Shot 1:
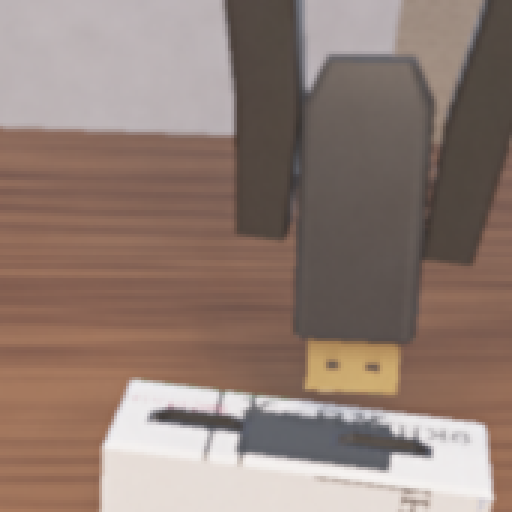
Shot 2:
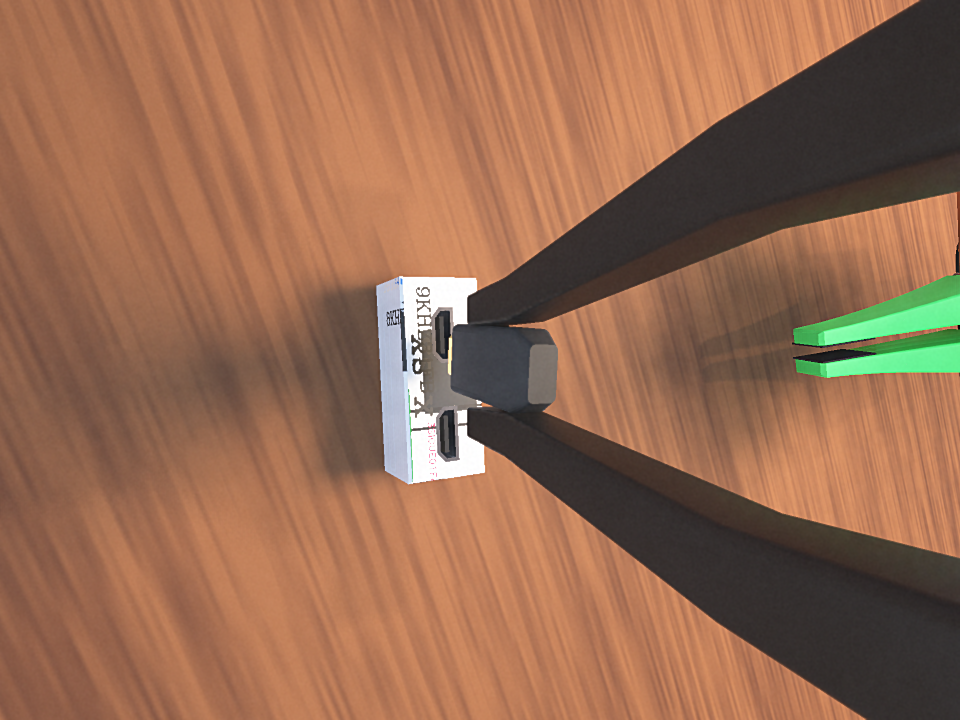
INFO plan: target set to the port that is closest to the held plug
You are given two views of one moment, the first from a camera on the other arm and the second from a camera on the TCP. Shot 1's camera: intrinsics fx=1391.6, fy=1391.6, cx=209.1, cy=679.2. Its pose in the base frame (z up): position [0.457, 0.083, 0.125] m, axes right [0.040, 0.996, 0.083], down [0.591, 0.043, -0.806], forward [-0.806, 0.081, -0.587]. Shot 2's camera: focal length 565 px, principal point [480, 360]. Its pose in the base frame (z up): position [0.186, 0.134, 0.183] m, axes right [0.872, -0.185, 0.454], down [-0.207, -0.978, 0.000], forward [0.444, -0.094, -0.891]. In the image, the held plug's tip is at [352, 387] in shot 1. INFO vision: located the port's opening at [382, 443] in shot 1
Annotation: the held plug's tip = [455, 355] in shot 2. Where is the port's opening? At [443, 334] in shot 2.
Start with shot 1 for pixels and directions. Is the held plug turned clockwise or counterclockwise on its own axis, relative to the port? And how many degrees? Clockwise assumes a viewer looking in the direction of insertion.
Clockwise, 3°
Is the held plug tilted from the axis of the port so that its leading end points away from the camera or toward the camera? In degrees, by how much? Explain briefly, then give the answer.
If it were straight, the held plug would be seen about 67° from end-on
It's seen about 69° from end-on
Its tail end leans 69 - 67 = 2° away from the camera, so its leading end points toward the camera
Answer: Toward, 2°
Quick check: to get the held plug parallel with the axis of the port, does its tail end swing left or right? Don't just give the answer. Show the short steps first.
Leading end at [352, 387]
30 mm back along its center line: [363, 193]
If it were straight, that would be at [381, 196]
The difference has a component of 18.6 px left
At about 6.83 px/mm, that's 18.6 / 6.83 = 2.7 mm
Its tail end leans asin(2.7 / 30) = 5° that way, so its leading end points right
Answer: Right
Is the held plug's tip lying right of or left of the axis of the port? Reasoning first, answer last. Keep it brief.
Leading end at [352, 387], port at [382, 443]
Gap along the axis ≈ 8.9 mm
Pushed straight in, it lands at [344, 437]
Its miss has a component of 38.3 px left
Scale that way ≈ 6.18 px/mm
Offset = 38.3 / 6.18 = 6.2 mm
Answer: Left
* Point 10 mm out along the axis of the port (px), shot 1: [392, 386]
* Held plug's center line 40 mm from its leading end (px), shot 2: [523, 370]
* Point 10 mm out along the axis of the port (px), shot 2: [456, 333]
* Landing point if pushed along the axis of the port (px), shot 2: [443, 355]
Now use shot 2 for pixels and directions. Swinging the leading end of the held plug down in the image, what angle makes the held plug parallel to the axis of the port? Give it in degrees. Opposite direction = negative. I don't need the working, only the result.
5
